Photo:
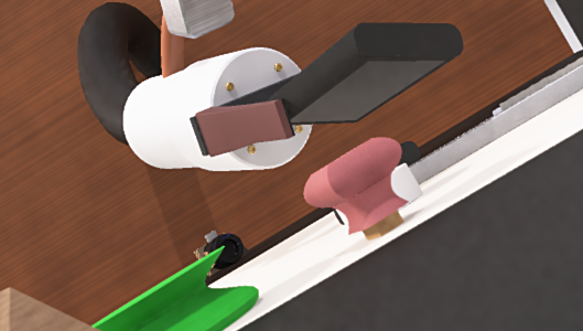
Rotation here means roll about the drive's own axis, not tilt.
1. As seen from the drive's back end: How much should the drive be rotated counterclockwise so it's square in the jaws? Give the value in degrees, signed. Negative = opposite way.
-19
